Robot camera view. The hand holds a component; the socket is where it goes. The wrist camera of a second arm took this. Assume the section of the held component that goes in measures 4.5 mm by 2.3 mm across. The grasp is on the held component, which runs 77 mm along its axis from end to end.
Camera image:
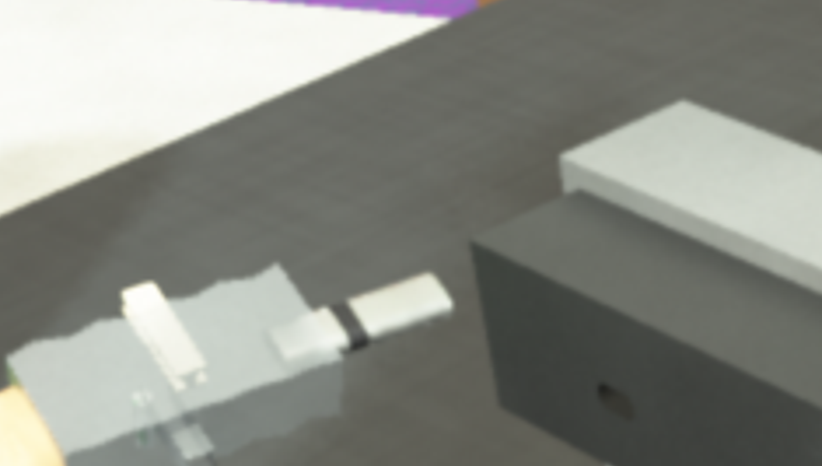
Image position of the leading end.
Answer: (440, 294)
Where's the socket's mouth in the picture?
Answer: (616, 402)
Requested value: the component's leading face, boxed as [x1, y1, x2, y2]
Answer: [427, 273, 453, 316]
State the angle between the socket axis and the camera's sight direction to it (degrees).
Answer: 59°
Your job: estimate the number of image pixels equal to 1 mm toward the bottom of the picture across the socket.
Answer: 11.0
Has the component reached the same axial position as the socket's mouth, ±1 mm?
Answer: no
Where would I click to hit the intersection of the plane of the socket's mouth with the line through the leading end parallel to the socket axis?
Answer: (552, 241)
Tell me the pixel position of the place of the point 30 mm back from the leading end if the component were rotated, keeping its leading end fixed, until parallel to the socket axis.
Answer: (125, 445)
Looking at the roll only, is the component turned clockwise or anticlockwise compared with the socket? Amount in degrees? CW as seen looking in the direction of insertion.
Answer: Unclear from this view: probably between 35° clockwise and 4° clockwise. I'd look again from closer, or from another side.
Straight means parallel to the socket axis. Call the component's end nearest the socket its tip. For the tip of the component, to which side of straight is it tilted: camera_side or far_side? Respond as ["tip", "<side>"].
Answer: ["tip", "camera_side"]
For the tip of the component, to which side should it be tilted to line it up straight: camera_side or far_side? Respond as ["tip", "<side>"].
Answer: ["tip", "far_side"]
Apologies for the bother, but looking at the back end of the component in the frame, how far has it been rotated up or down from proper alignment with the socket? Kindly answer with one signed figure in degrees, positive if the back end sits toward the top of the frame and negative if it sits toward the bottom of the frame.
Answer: +6°
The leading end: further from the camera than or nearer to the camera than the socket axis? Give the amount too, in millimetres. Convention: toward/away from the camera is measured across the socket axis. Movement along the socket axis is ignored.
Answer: nearer, 3.4 mm
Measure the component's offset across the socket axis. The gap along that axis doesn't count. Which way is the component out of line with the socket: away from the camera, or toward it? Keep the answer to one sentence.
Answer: It is out of line toward the camera.
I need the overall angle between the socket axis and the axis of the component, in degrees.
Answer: 9°
